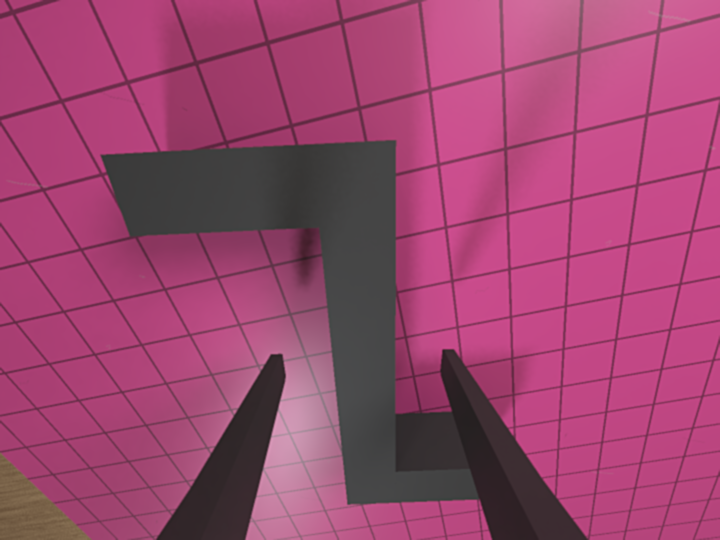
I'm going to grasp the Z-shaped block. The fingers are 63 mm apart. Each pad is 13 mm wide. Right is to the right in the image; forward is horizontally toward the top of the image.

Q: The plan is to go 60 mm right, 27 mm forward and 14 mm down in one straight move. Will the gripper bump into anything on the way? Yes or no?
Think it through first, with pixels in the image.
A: Path of the gripper's tip: [362, 362] to [506, 286]
Height above the table: 24 mm to 10 mm
After 24 mm, a finger hits the Z-shaped block at [332, 340].
Answer: Yes
